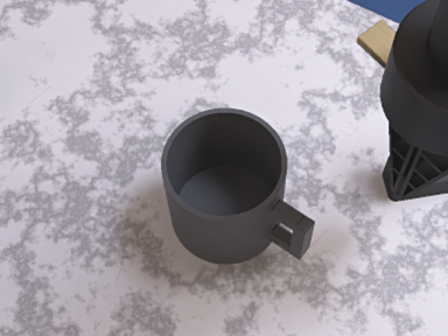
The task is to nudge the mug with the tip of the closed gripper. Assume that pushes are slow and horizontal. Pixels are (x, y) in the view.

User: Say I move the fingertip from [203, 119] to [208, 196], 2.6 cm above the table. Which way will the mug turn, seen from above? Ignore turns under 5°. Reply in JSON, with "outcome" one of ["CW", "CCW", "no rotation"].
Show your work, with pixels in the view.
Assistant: In the view, it goes mostly down.
The center of mass is at [232, 197]. Projected to the push's height, it's at [232, 202].
The push's line passes left of the center of mass.
Pushing down, left of the center of mass, turns it counterclockwise.
Answer: {"outcome": "CCW"}
